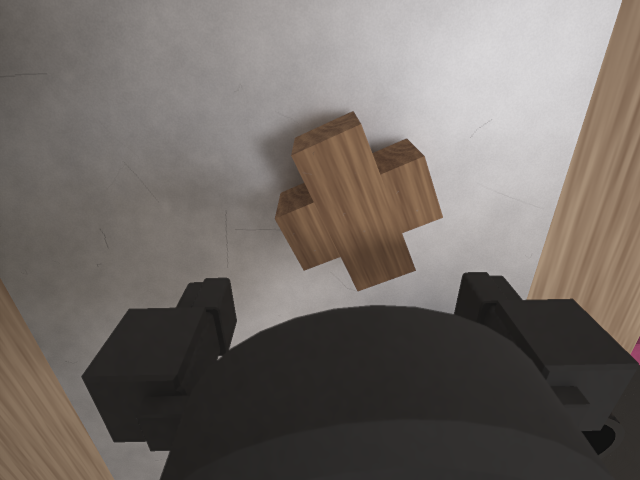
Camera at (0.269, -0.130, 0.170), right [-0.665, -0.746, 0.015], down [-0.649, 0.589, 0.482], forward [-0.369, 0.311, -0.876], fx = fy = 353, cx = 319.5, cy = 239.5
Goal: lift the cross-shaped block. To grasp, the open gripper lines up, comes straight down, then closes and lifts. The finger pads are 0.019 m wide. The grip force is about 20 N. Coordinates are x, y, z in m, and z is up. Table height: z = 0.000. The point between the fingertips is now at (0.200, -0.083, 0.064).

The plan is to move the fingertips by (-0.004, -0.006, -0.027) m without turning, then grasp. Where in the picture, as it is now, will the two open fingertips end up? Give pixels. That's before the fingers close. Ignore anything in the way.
(260, 259) and (450, 255)

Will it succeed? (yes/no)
no
